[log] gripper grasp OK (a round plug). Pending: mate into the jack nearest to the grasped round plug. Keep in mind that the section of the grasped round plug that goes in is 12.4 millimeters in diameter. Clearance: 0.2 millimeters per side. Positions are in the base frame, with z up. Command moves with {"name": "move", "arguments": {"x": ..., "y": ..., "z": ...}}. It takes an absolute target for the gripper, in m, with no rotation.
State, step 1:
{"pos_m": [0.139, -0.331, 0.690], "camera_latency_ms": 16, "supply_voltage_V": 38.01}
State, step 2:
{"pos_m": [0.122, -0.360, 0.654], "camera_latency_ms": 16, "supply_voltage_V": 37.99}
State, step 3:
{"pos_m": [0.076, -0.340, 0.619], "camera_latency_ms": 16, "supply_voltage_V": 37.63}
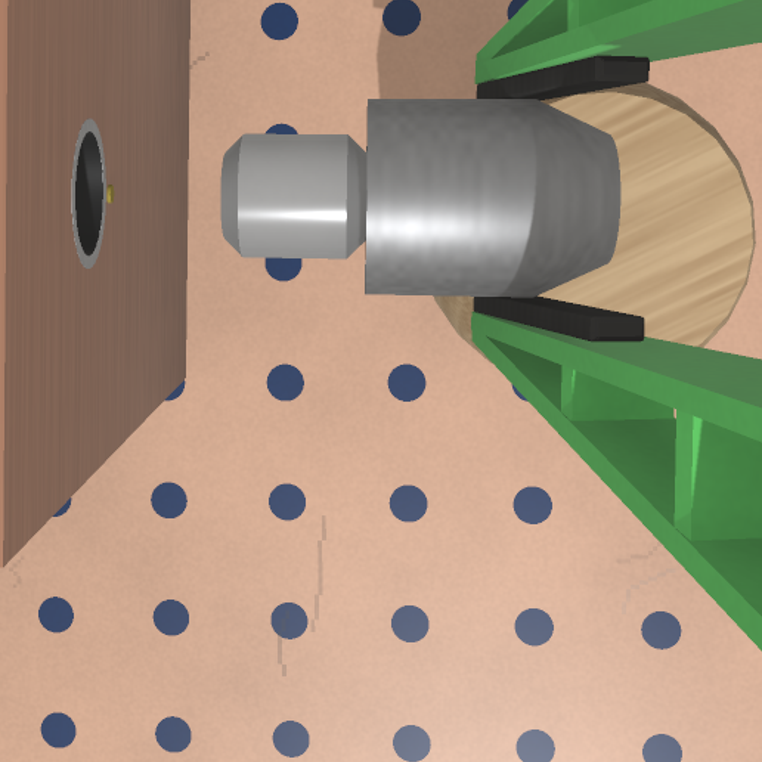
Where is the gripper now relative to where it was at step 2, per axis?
[-0.046, 0.020, -0.035]
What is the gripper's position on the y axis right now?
-0.340 m
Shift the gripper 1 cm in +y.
{"name": "move", "arguments": {"x": 0.076, "y": -0.330, "z": 0.619}}
